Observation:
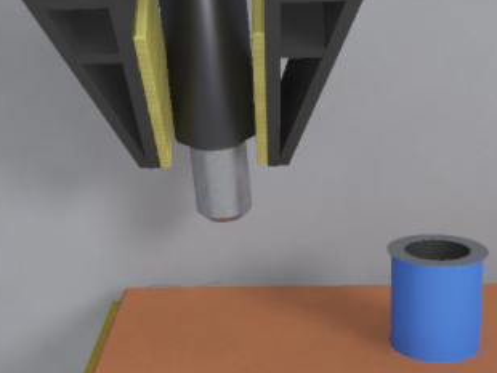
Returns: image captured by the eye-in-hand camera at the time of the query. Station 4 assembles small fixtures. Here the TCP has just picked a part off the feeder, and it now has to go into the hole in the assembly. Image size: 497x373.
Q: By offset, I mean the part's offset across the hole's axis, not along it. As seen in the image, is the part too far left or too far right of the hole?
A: Too far left
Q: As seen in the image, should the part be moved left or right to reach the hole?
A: Right
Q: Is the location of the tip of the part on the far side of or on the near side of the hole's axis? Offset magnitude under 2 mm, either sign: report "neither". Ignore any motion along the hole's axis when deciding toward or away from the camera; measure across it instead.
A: far side
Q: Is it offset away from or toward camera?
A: Away
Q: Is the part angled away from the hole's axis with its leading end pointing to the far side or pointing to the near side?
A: far side
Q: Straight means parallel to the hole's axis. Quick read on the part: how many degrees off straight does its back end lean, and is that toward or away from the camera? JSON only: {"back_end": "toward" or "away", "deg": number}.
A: {"back_end": "toward", "deg": 6}
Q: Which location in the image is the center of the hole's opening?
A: [437, 249]
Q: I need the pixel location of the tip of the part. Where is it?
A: [225, 214]
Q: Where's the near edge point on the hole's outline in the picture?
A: [441, 260]
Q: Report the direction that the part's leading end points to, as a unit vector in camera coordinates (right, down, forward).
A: [0.10, 0.93, 0.36]
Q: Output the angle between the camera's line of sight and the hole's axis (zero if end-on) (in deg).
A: 71
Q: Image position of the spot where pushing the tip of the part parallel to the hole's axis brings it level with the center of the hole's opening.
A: [225, 225]
